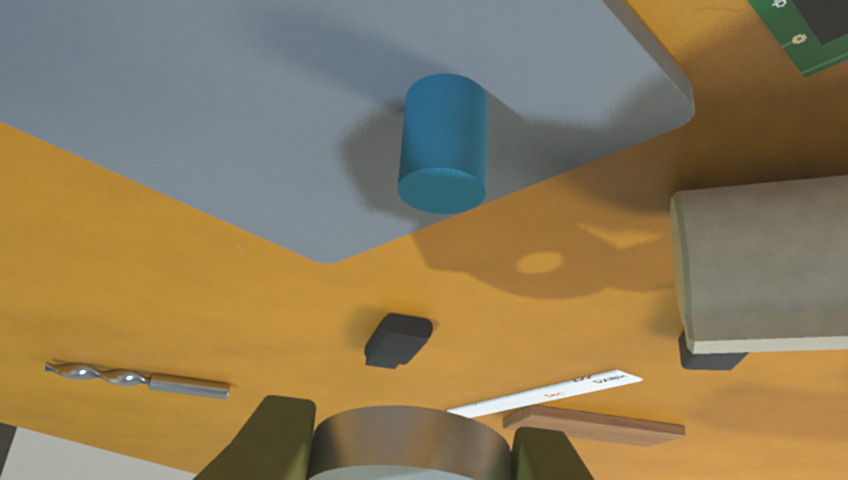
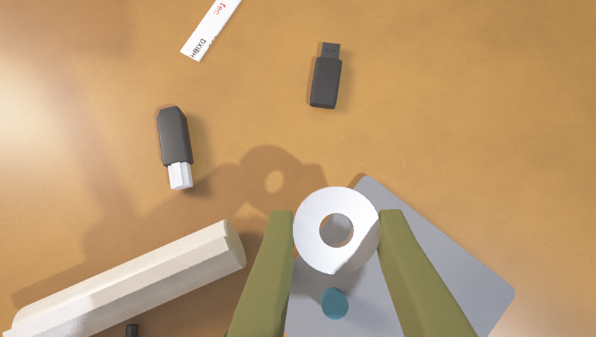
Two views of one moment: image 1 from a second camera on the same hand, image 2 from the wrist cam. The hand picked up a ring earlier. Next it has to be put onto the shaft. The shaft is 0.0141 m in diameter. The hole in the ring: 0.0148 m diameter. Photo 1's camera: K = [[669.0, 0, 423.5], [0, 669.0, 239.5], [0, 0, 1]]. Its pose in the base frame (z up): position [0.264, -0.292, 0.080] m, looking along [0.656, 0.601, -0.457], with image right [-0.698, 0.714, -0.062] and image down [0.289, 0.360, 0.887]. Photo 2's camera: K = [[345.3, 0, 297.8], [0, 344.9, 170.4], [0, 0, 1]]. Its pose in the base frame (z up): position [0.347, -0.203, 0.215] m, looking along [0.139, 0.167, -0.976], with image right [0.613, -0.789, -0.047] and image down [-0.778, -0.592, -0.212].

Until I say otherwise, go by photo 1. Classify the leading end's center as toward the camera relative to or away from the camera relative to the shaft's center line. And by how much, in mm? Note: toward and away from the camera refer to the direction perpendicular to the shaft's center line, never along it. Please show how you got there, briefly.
Leading end at x=411, y=446, shaft at x=441, y=192
Gap along the axis ≈ 32.5 mm
Pushed straight on, it lands at x=422, y=286
Its miss has a component of 93.6 px away from the camera
Scale that way ≈ 2.44 px/mm
Offset = 93.6 / 2.44 = 38.4 mm
Answer: 38.4 mm away

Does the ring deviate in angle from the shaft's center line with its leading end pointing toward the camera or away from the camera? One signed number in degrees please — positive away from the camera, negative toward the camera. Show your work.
If it were straight, the ring would be seen about 80° from end-on
It's seen about 70° from end-on
Its rear end leans 80 - 70 = 10° toward the camera, so its leading end points away from the camera
Answer: +10

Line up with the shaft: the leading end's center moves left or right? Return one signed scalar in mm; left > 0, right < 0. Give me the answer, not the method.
-2.3

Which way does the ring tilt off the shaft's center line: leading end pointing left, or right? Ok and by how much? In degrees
1° right
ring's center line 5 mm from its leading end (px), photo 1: x=409, y=472
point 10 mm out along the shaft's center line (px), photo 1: x=438, y=248
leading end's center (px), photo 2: x=334, y=227
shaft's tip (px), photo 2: x=335, y=305
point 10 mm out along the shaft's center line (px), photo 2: x=336, y=308
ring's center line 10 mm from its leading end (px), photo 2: x=336, y=230
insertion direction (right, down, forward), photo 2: [0.05, 0.21, 0.98]
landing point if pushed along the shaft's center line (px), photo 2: x=331, y=230
